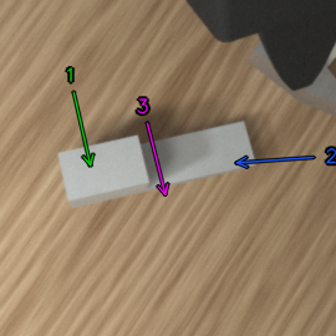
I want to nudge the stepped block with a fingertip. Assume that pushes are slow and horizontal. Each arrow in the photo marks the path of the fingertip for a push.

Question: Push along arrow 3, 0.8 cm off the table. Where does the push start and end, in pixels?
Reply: From (147, 122) to (165, 194)

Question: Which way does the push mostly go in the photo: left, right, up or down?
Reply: down

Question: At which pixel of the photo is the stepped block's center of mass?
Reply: (131, 168)

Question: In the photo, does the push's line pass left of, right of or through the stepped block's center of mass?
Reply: Right of it

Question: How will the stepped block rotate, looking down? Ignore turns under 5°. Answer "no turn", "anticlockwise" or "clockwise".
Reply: clockwise
